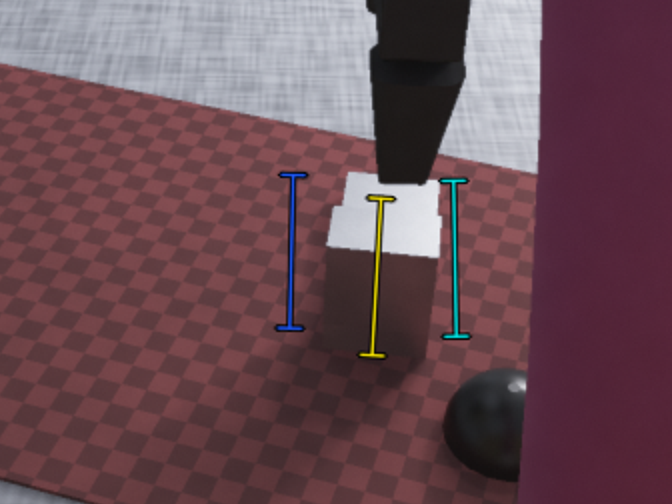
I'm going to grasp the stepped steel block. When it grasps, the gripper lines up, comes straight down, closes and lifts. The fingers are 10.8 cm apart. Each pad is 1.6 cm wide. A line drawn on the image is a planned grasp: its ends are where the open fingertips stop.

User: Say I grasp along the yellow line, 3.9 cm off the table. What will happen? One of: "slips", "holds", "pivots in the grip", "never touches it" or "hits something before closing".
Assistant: holds
